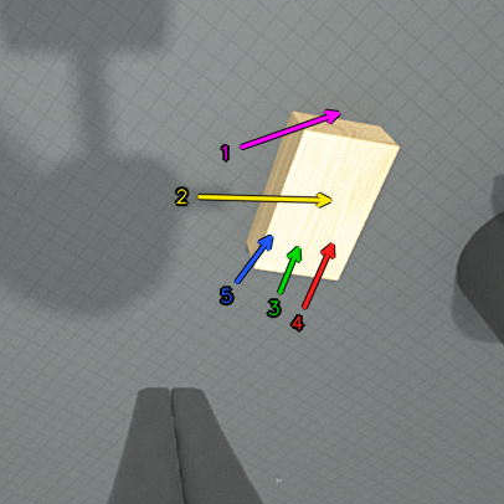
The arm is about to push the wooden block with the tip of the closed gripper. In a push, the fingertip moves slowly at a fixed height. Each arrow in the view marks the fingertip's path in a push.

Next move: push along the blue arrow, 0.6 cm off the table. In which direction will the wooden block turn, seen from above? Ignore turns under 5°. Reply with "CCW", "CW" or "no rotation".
no rotation
